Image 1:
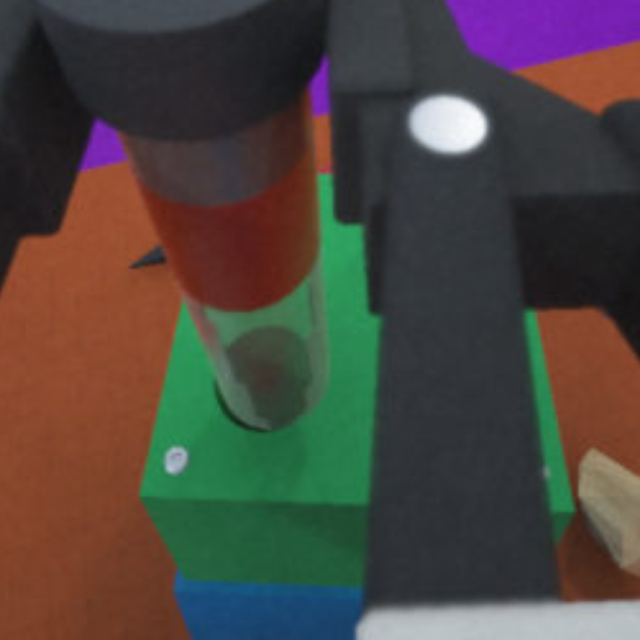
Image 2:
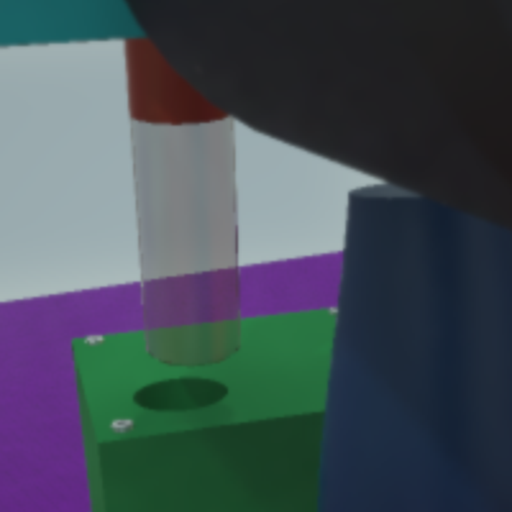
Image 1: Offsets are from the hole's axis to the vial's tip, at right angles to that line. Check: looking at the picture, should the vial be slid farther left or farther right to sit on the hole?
Farther left
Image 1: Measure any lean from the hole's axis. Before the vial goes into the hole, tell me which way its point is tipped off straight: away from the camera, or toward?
Away
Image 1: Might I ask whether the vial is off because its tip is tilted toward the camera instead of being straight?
No
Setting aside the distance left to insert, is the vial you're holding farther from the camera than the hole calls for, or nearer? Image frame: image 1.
Nearer
